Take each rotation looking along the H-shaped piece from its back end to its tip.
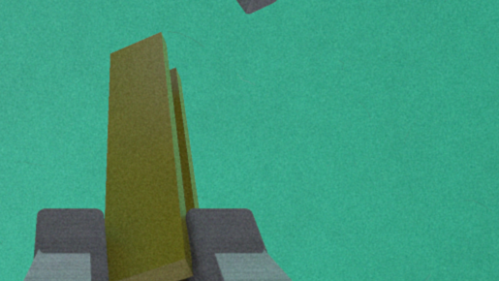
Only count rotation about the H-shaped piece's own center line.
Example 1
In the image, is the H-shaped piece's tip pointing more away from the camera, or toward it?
away
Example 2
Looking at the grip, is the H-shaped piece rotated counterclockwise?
yes
